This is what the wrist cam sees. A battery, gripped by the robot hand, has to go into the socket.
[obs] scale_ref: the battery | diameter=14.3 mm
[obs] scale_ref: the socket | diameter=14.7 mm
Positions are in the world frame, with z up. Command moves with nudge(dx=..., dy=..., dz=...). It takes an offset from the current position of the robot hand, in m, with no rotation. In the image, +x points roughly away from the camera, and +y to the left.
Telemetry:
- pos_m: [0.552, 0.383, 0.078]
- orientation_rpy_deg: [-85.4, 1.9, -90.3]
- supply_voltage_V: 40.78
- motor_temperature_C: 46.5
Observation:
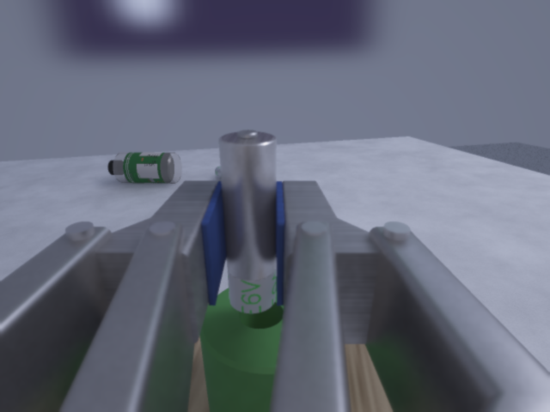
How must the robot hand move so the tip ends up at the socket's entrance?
nudge(dx=0.003, dy=-0.002, dz=-0.008)
